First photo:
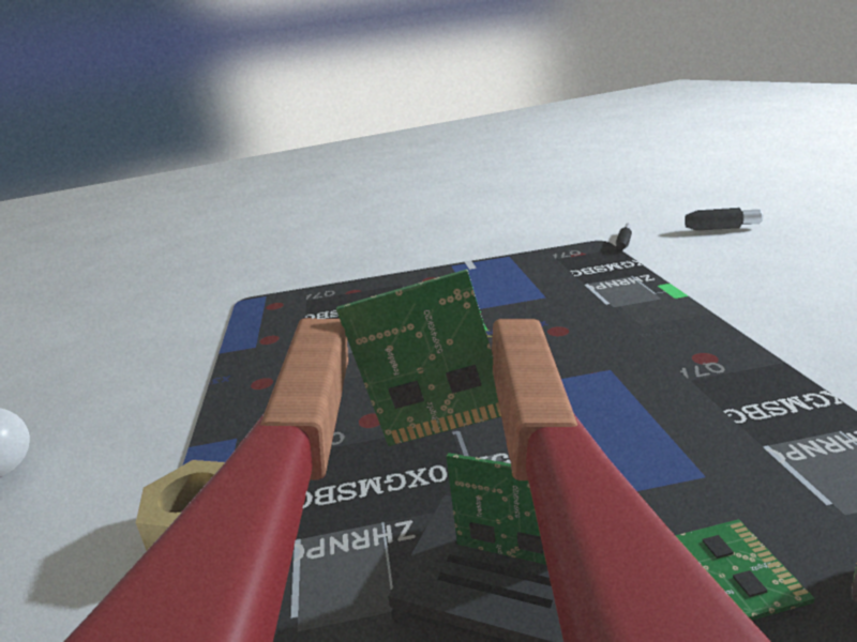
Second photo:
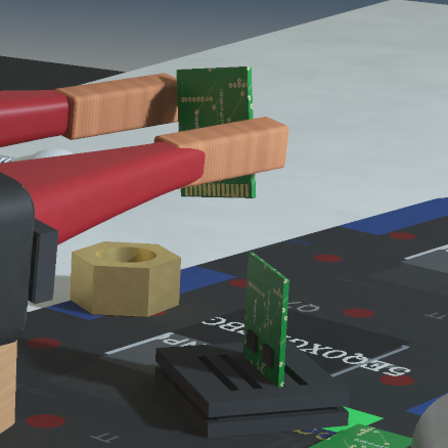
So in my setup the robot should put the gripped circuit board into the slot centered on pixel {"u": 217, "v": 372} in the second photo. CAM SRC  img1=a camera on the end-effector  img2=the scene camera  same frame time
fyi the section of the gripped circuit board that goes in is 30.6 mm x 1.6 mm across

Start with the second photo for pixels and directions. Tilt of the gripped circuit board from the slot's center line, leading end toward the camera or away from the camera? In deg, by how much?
9.9° toward

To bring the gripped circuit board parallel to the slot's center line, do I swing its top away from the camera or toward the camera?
Toward

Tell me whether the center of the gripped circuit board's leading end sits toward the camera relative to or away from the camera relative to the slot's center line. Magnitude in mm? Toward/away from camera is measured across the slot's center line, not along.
6.9 mm away

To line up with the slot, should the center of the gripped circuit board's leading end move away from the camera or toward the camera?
Toward

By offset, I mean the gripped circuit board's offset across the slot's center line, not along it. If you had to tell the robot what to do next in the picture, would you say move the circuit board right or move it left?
I'd say move it right.

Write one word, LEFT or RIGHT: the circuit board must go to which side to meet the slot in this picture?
RIGHT

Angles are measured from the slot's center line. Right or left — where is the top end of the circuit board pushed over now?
It is pushed over to the left.

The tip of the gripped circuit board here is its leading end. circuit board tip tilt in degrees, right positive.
4.8

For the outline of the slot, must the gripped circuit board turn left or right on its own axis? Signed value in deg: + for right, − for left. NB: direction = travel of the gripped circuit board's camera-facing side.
-23.4
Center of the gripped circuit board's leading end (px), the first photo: (448, 429)
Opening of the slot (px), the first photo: (493, 589)
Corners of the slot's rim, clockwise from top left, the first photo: (440, 572), (553, 600), (550, 608), (436, 579)
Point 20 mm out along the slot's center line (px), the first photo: (487, 532)
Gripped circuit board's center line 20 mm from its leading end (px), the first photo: (424, 357)
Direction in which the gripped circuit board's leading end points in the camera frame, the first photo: [0.30, 0.89, 0.34]
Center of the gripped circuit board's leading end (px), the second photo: (217, 197)
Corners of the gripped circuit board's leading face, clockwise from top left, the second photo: (180, 196), (185, 196), (256, 197), (251, 198)
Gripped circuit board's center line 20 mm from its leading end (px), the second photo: (215, 128)
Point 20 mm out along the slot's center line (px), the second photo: (220, 306)
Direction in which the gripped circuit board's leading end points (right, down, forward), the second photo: [0.04, 1.00, 0.00]
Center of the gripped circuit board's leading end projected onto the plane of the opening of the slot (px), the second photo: (209, 365)
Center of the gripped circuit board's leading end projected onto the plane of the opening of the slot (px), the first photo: (467, 583)
